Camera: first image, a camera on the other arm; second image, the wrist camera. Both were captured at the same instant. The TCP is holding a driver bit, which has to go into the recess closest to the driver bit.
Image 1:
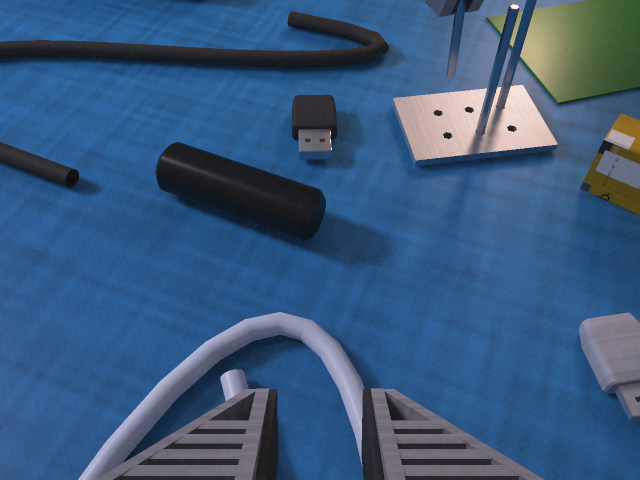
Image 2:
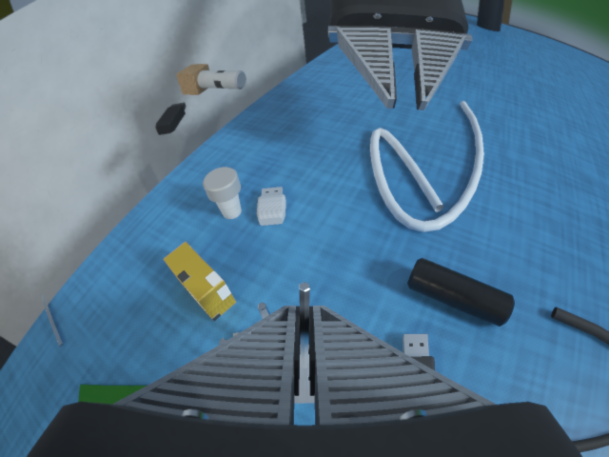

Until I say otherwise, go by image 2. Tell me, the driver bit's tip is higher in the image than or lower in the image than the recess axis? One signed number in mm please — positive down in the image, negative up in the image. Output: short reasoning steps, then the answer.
Tip at (304, 365), recess at (311, 377)
Gap along the axis ≈ 18.1 mm
Pushed straight in, it lands at (308, 375)
Its miss has a component of 2.1 px up in the image
Scale that way ≈ 2.05 px/mm
Offset = 2.1 / 2.05 = 1.0 mm
Answer: -1.0
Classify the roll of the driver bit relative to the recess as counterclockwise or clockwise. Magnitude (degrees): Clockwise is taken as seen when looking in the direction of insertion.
Can't tell exactly from this view: probably between 8° clockwise and 27° counterclockwise. A closer look or another angle would help.
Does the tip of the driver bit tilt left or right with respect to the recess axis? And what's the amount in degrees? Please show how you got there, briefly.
Tip at (304, 365)
50 mm back along its center line: (304, 297)
If it were straight, that would be at (286, 316)
The difference has a component of 17.4 px right
At about 3.6 px/mm, that's 17.4 / 3.6 = 4.8 mm
Its rear end leans asin(4.8 / 50) = 6° that way, so its tip points left
Answer: left, 6°
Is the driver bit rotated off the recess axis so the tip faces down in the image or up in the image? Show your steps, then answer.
Tip at (304, 365)
50 mm back along its center line: (304, 297)
If it were straight, that would be at (286, 316)
The difference has a component of 19.3 px up in the image
At about 3.22 px/mm, that's 19.3 / 3.22 = 6.0 mm
Its rear end leans asin(6.0 / 50) = 7° that way, so its tip points down in the image
Answer: down
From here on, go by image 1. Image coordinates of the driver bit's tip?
(450, 75)
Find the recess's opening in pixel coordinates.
(438, 113)
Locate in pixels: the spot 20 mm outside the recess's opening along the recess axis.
(446, 69)
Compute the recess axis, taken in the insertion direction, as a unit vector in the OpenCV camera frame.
[0.00, 0.62, 0.78]
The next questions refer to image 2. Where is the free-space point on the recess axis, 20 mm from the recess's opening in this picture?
(307, 366)
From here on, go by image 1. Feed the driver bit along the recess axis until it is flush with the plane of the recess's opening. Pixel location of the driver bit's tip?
(442, 114)
